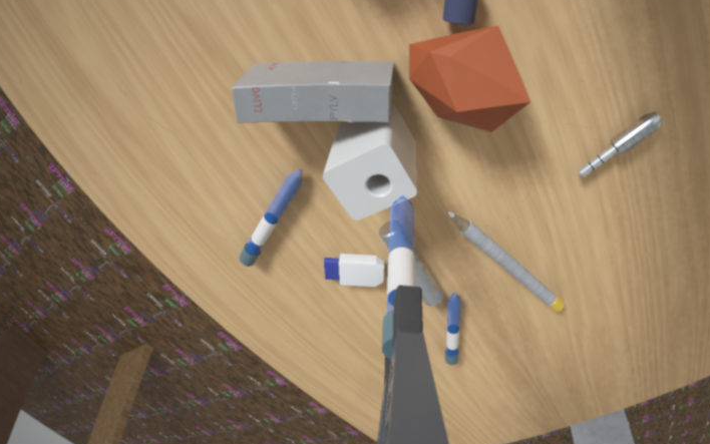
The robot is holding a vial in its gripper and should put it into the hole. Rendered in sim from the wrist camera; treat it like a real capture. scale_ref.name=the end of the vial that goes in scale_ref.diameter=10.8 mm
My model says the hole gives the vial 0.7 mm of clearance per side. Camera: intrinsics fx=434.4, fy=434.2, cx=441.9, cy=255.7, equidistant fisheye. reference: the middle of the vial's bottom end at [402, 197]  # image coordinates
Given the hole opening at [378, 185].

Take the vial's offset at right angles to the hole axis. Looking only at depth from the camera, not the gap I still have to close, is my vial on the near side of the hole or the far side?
It's on the far side.
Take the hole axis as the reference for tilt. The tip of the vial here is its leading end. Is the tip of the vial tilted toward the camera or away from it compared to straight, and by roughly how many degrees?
Away from the camera, 3°
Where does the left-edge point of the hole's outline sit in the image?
[366, 185]
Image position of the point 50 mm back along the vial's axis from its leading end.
[401, 263]
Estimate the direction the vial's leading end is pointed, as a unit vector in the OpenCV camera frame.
[-0.07, -0.64, 0.77]
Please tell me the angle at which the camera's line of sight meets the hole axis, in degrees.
33 deg
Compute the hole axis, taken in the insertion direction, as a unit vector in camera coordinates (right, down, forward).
[-0.06, -0.68, 0.73]
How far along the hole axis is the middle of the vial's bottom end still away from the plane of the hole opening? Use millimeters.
7.0 mm
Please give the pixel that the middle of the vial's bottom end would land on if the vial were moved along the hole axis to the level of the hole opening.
[402, 189]
